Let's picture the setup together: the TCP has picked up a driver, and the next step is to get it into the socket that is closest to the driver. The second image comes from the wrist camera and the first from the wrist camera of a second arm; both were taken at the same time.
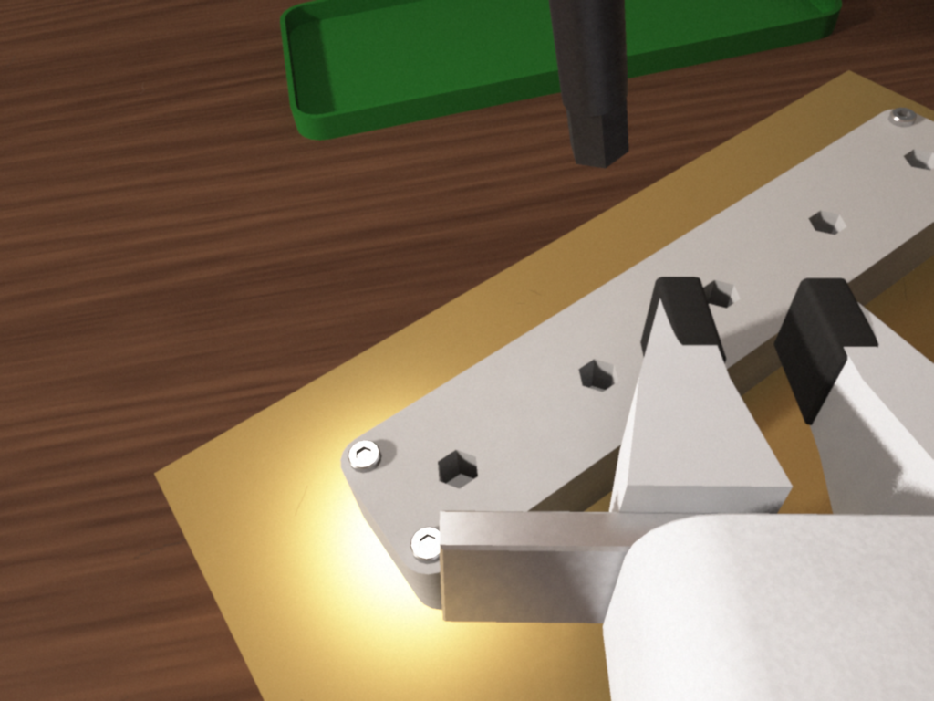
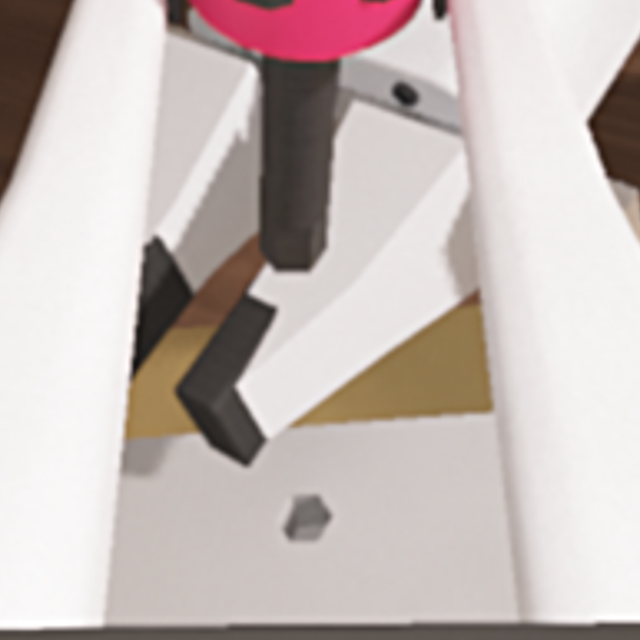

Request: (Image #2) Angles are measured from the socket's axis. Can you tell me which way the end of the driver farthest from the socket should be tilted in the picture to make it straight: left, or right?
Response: Left
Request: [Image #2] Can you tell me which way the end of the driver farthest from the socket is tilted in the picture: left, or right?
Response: Right
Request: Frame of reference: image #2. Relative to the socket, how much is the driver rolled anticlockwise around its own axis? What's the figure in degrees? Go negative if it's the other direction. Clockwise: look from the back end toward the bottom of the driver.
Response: 0.2
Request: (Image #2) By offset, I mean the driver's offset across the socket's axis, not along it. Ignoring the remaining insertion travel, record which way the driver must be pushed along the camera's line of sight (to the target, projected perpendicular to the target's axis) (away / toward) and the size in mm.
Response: Toward, 0.8 mm
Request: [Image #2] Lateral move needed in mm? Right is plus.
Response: -7.1 mm
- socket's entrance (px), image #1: (598, 375)
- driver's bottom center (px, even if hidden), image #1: (599, 150)
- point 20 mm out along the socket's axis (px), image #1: (604, 315)
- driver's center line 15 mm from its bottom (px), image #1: (591, 62)
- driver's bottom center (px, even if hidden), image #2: (292, 251)
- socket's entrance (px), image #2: (304, 517)
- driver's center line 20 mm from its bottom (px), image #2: (297, 145)
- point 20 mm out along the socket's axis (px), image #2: (287, 451)
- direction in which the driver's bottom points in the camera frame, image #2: [-0.04, 0.74, 0.67]
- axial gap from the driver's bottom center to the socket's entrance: 63.9 mm
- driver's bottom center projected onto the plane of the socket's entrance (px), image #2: (347, 501)
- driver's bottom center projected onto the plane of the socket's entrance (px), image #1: (581, 398)
